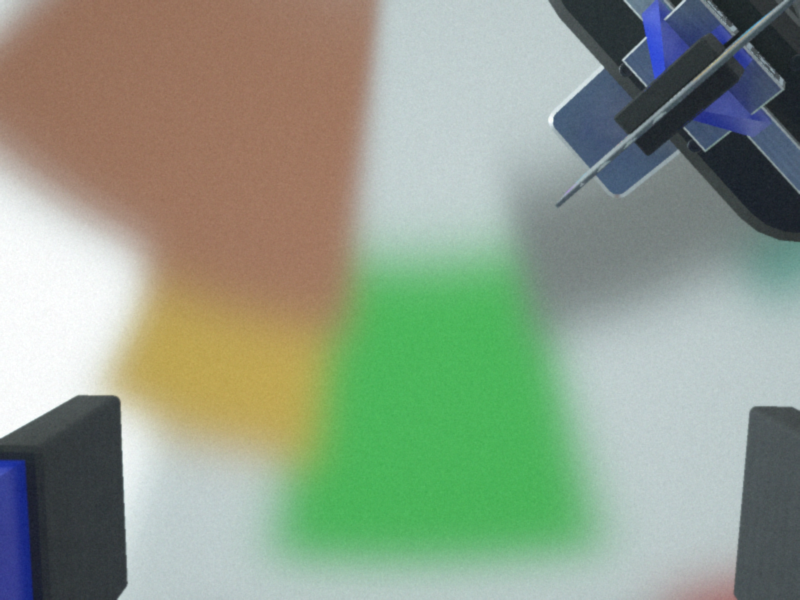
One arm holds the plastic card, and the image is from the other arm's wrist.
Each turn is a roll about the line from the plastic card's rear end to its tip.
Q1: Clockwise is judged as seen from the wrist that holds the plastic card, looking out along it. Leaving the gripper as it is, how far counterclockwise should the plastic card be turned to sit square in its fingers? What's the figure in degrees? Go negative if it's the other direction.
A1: 0
